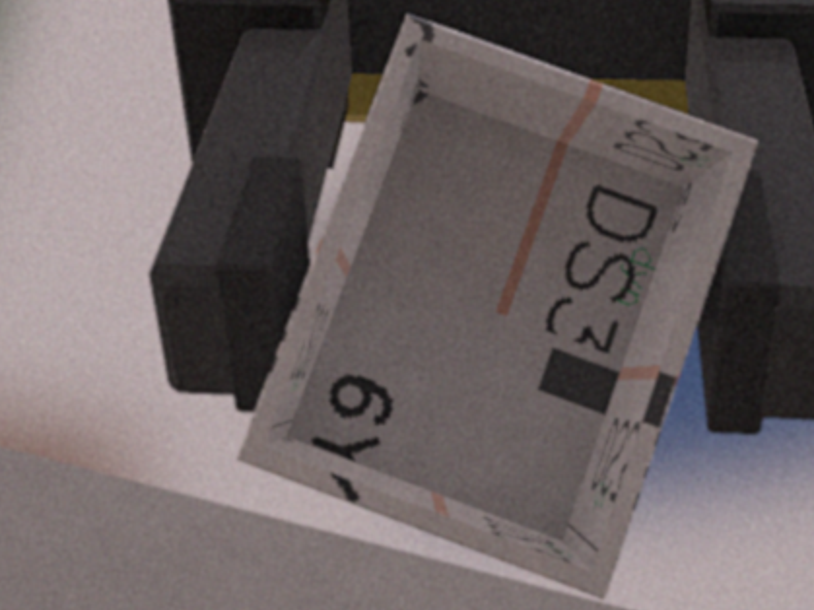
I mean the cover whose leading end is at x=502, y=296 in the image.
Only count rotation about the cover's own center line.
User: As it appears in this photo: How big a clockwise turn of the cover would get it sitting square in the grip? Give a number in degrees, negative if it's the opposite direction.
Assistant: -18
